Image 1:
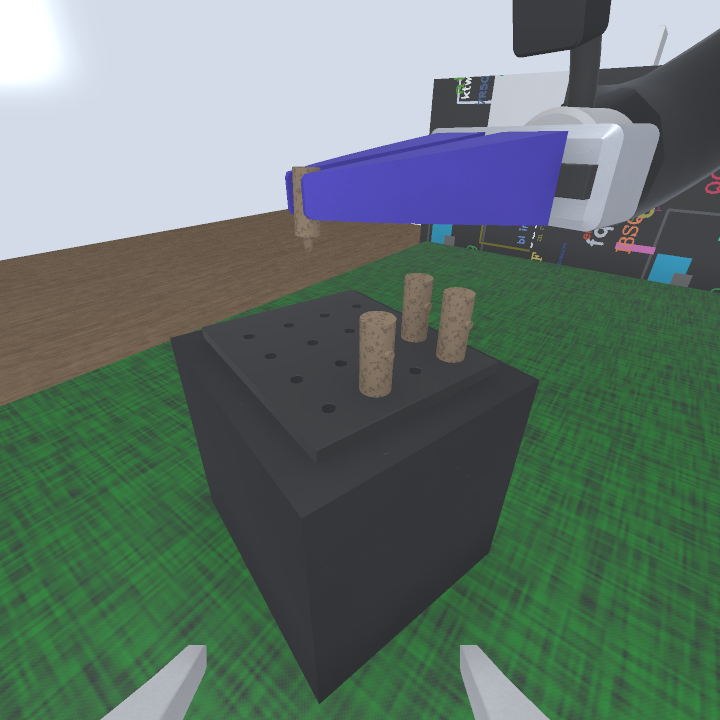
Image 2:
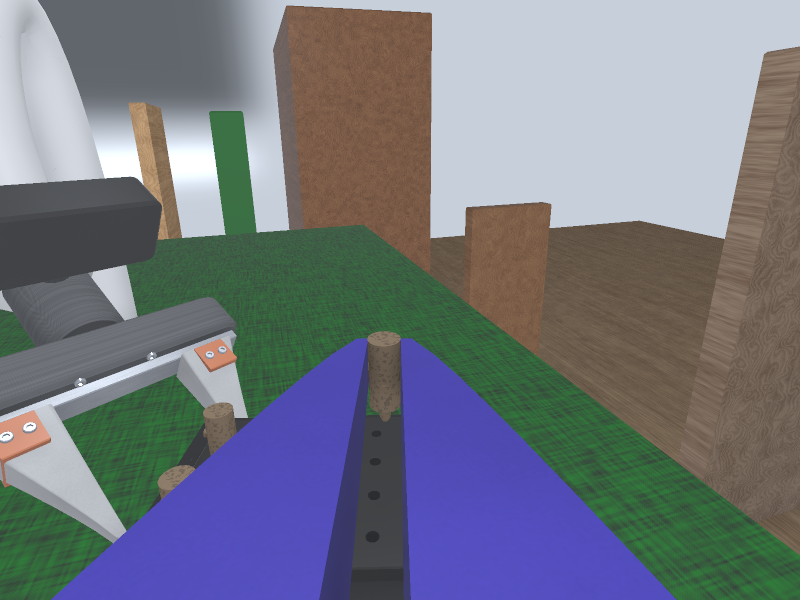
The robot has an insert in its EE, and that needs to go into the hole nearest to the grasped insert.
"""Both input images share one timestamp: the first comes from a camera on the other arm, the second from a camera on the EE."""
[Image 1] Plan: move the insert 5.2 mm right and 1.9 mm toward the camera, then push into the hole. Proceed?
Yes. It's already straight, so go ahead.
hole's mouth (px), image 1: (324, 315)
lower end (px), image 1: (308, 250)
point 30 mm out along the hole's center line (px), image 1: (321, 239)
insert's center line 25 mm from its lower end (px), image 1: (306, 177)
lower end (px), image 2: (385, 419)
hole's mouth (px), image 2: (374, 495)
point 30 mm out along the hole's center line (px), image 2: (370, 413)
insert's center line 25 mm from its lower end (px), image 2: (384, 347)
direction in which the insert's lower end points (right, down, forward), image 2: [0.01, 0.93, 0.36]
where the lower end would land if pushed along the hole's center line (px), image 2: (387, 486)
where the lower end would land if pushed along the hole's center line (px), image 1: (311, 313)
